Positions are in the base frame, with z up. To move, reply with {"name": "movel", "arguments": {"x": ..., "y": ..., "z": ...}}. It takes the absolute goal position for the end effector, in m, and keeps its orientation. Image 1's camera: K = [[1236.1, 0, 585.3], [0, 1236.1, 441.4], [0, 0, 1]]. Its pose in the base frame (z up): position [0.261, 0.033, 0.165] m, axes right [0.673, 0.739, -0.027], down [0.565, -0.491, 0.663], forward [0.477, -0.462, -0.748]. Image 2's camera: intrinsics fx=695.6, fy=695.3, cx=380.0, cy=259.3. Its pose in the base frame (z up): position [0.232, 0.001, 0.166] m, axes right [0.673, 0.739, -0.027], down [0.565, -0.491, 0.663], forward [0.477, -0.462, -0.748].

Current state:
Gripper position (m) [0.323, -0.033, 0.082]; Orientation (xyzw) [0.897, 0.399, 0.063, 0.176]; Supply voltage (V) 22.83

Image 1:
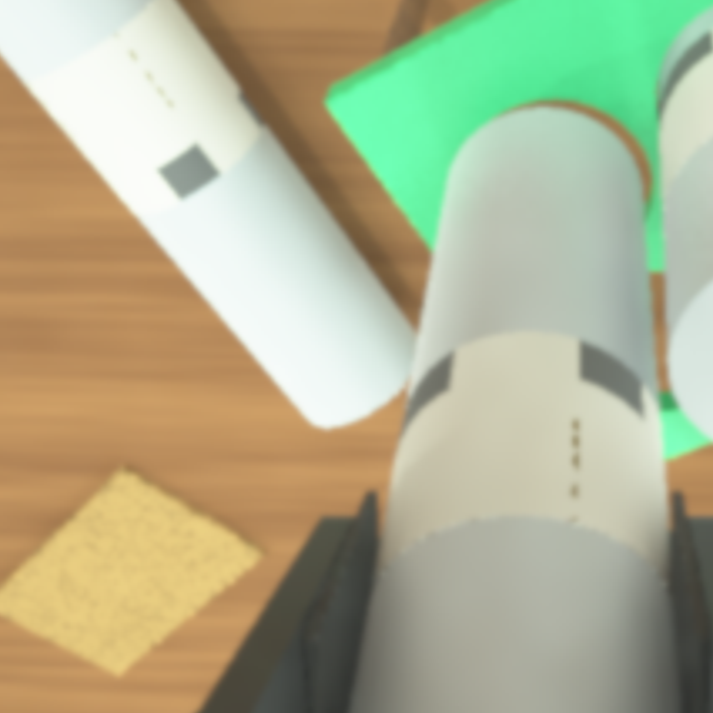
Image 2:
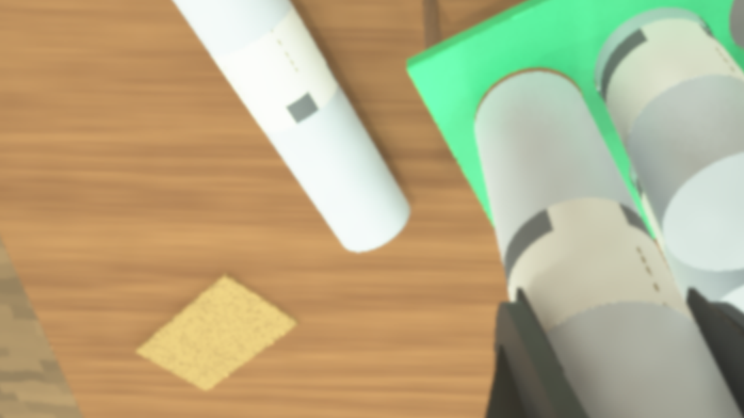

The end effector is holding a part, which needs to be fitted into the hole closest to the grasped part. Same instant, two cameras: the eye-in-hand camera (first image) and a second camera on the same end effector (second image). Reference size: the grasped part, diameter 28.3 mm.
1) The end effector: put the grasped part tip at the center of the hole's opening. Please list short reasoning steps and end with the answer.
Now at [0.323, -0.033, 0.082]
Move by [0.003, -0.001, -0.007]
x: 0.323 + 0.003 = 0.326
y: -0.033 - 0.001 = -0.034
z: 0.082 - 0.007 = 0.075
Answer: {"name": "movel", "arguments": {"x": 0.326, "y": -0.034, "z": 0.075}}

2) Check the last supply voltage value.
22.83 V
